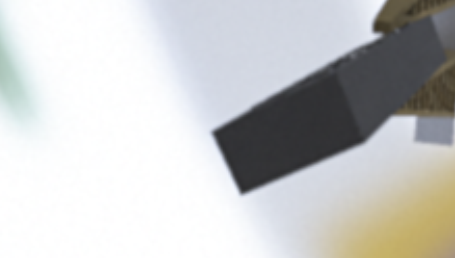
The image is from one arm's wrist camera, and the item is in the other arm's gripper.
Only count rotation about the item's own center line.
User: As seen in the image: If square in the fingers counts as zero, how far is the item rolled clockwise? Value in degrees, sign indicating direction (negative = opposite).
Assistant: -28
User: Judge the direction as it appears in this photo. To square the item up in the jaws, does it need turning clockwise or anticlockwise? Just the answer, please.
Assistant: Clockwise
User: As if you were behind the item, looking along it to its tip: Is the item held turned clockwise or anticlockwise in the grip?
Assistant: Clockwise
